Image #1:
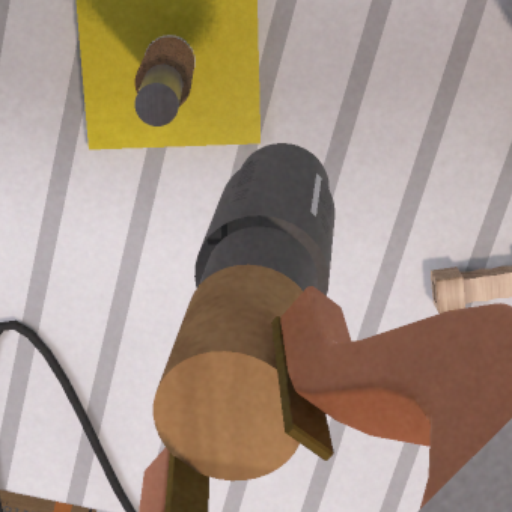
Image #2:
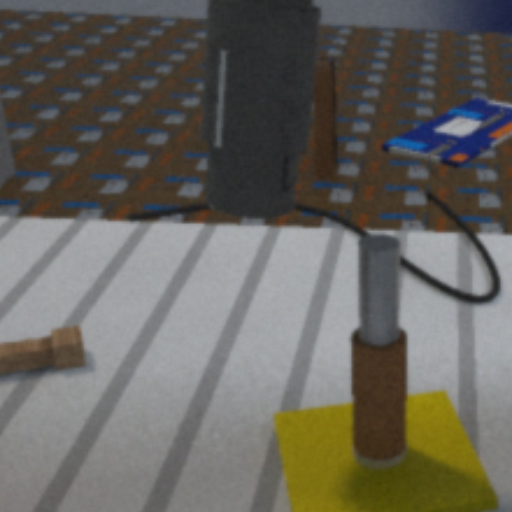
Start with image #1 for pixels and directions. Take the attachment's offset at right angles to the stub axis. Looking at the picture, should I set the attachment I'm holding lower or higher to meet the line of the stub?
higher
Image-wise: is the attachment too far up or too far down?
Too far down
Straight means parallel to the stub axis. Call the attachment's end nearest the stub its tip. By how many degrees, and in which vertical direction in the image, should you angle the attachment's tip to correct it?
4° down
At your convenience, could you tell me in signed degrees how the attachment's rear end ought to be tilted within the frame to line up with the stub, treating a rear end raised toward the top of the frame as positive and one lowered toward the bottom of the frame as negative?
+4°
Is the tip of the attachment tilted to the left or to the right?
The tip is tilted to the right.
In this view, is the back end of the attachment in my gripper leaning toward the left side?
Yes
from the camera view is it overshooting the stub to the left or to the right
to the right
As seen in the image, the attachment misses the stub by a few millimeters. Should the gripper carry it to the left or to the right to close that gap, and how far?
To the left, 28.4 mm
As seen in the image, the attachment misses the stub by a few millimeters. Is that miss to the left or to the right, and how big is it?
To the right, 28.4 mm
